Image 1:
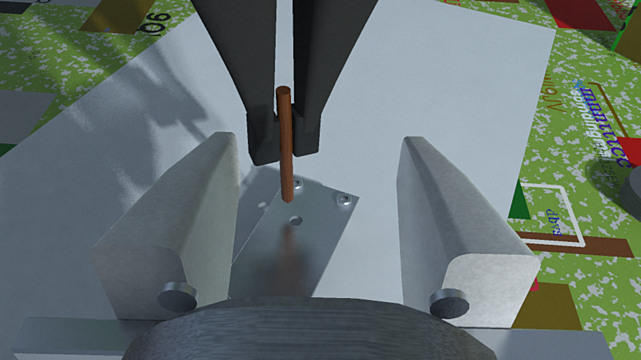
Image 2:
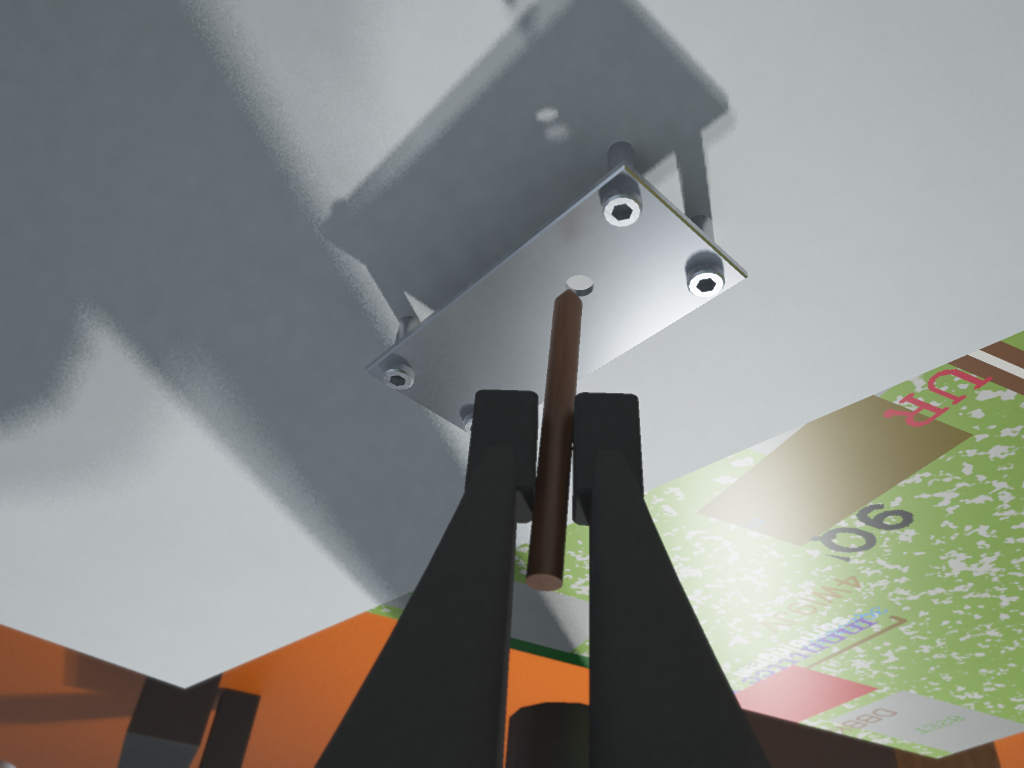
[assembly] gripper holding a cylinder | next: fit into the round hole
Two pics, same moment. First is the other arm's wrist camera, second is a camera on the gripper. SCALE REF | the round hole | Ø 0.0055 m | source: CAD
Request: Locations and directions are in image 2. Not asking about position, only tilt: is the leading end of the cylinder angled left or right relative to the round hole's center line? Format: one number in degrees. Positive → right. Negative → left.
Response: 1

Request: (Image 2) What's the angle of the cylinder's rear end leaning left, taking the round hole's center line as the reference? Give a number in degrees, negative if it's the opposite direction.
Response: 1

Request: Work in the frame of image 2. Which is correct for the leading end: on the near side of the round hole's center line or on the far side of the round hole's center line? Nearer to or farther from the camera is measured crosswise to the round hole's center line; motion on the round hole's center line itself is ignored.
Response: near side

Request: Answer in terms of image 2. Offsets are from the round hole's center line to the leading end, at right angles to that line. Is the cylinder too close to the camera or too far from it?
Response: Too close
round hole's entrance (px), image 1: x=296, y=220
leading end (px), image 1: x=287, y=202
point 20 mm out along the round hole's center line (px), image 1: x=296, y=187
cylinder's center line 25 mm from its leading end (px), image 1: x=286, y=158
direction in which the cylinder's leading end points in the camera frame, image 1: [-0.02, 0.68, 0.73]
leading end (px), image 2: x=569, y=292
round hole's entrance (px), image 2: x=579, y=286
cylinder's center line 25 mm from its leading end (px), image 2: x=559, y=400
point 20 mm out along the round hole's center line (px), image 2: x=576, y=364
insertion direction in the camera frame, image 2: [0.08, -0.76, 0.65]
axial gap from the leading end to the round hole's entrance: 7.1 mm
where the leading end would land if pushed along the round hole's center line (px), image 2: x=570, y=265
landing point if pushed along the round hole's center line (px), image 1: x=287, y=213

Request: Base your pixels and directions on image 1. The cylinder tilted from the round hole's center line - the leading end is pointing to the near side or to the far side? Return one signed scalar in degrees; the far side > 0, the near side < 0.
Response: 1
